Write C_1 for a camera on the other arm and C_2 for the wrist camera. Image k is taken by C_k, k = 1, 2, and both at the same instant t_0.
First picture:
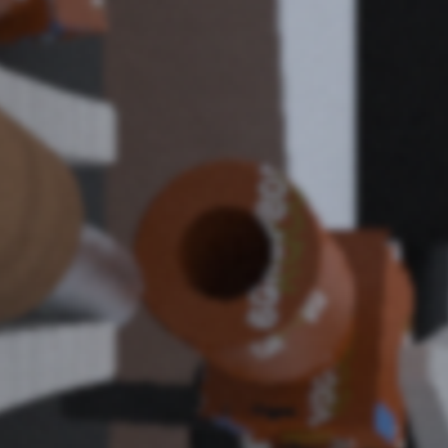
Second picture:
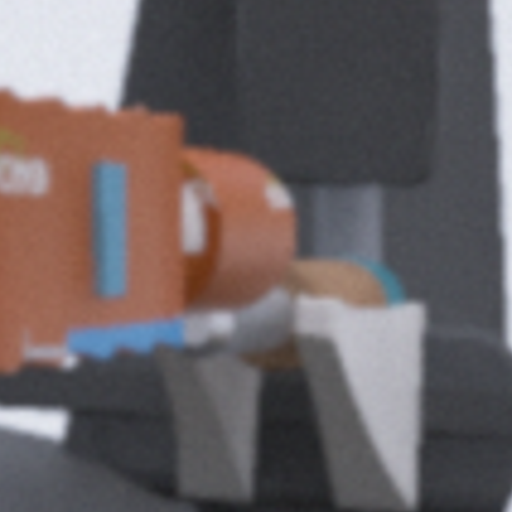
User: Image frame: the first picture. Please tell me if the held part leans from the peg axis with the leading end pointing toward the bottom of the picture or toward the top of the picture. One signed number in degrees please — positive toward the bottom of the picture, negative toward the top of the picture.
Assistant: -1
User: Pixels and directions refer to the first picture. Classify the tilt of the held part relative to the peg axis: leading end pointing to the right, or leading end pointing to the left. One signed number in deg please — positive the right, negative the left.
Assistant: +1
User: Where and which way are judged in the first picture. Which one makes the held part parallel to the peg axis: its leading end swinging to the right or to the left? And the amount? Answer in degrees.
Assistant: 1° left
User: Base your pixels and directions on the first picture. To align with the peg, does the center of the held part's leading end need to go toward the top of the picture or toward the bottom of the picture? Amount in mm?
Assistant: 4 mm down
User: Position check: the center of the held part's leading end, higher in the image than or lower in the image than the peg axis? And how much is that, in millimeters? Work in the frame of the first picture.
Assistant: 4 mm higher
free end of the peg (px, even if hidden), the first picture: (102, 290)
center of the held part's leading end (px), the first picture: (225, 253)
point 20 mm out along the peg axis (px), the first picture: (154, 319)
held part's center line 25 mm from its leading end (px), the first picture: (269, 298)
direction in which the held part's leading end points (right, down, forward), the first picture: [-0.24, -0.20, -0.95]
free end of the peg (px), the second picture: (193, 324)
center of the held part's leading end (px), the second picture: (220, 234)
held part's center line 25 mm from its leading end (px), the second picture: (138, 233)
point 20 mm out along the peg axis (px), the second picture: (132, 330)
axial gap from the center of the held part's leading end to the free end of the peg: 4 mm
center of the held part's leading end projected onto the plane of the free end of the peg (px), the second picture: (229, 234)
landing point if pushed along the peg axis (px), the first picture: (217, 246)
